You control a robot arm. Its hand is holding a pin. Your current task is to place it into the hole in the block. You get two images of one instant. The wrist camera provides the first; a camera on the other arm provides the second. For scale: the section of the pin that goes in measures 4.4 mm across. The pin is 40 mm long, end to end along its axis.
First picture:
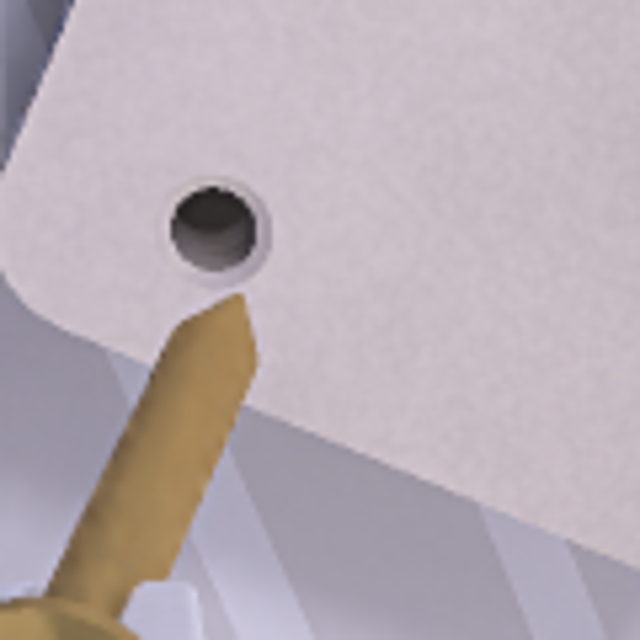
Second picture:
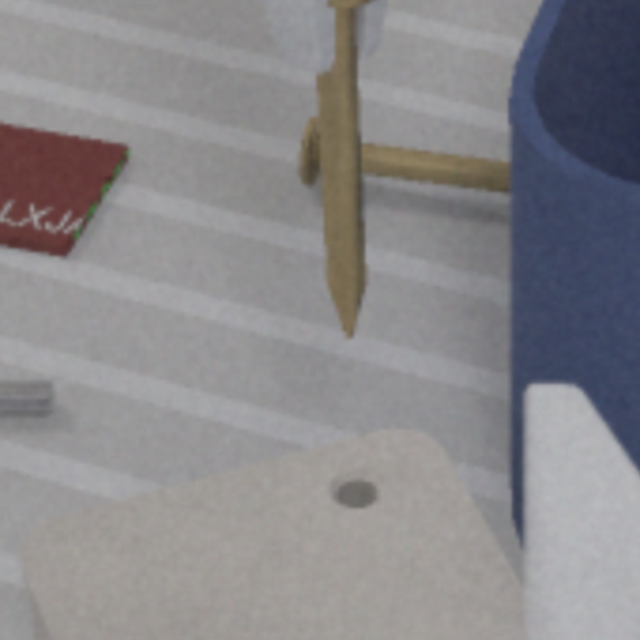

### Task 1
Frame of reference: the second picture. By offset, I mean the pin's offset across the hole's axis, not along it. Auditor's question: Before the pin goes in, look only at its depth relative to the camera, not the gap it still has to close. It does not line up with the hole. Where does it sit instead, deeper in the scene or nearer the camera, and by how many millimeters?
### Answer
Nearer the camera, 1 mm
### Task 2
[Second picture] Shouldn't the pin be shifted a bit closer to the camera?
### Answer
No
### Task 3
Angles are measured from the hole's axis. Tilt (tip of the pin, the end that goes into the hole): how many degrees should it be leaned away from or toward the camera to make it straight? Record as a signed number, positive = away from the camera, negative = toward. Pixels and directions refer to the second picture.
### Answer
18°
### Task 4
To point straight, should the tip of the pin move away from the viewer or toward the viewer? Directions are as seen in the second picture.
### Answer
away
